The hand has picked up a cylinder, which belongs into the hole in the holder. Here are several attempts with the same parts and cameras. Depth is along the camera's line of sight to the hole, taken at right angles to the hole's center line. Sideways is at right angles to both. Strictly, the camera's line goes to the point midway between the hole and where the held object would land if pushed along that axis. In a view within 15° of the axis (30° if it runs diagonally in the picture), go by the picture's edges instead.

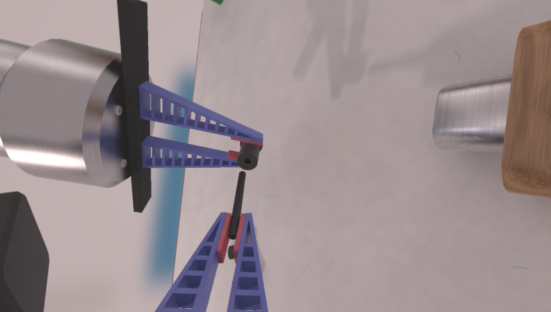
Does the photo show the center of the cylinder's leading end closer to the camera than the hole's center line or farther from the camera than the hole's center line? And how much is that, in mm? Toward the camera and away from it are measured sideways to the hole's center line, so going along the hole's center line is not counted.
3.1 mm farther
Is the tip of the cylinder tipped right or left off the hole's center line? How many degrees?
3° left
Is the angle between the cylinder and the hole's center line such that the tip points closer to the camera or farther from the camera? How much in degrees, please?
4° farther
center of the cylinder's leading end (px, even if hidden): (242, 173)

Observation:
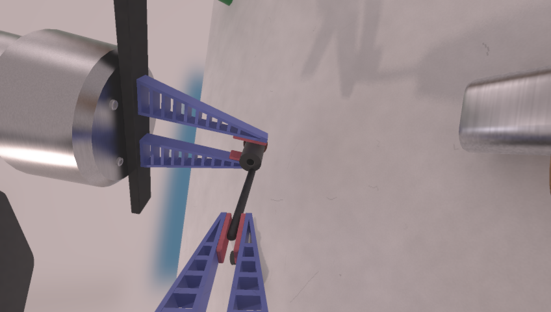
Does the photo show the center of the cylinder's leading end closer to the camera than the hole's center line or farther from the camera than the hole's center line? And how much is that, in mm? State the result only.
5.0 mm farther
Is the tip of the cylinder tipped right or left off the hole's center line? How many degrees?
2° right
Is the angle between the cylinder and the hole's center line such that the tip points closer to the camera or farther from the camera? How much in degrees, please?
2° closer
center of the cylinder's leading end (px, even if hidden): (252, 170)

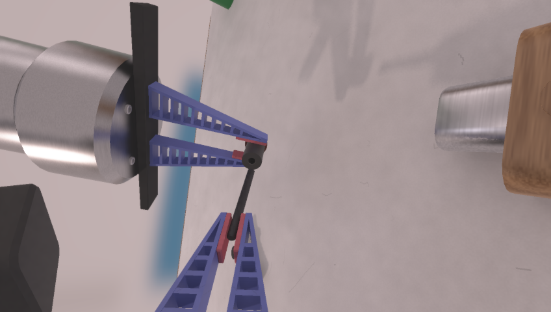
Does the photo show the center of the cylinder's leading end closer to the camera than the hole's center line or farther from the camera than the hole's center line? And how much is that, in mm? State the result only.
0.7 mm closer
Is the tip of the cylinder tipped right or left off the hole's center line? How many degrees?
2° right
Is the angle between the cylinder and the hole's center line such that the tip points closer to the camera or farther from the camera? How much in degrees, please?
2° closer
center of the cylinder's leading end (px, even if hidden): (251, 170)

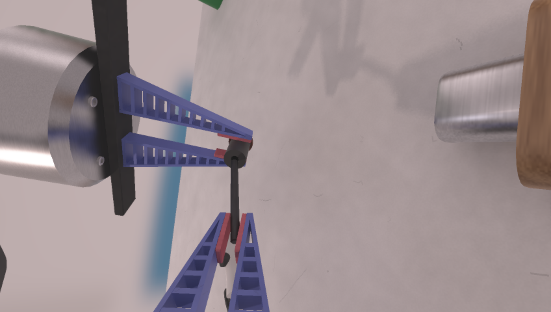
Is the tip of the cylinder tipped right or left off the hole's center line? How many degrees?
14° left
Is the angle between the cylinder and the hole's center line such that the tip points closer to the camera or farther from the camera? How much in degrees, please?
10° closer
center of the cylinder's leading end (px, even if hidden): (234, 161)
